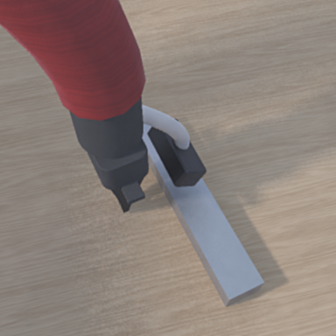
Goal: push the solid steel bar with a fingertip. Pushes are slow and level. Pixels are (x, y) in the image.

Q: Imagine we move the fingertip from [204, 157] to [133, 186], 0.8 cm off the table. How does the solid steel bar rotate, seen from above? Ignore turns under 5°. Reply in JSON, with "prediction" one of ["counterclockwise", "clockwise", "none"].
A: {"prediction": "counterclockwise"}

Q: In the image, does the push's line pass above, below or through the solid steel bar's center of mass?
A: Above it

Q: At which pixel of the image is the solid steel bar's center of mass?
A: [191, 202]

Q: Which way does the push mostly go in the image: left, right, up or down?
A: left
